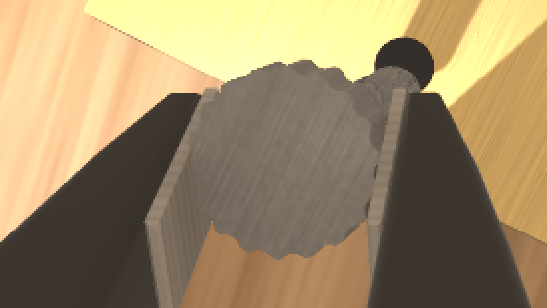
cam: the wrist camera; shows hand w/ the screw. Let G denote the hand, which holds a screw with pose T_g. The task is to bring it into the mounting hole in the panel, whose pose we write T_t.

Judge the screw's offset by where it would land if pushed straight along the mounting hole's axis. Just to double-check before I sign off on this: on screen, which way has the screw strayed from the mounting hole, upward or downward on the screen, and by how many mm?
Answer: Downward, 2.6 mm

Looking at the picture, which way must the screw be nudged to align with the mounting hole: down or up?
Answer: Up

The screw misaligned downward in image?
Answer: Yes

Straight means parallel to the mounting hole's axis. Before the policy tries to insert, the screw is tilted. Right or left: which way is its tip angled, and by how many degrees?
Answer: Right, 4.8 degrees

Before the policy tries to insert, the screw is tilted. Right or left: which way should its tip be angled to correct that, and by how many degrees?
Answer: Left, 4.8 degrees

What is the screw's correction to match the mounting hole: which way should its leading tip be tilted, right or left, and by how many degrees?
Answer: Left, 4.8 degrees
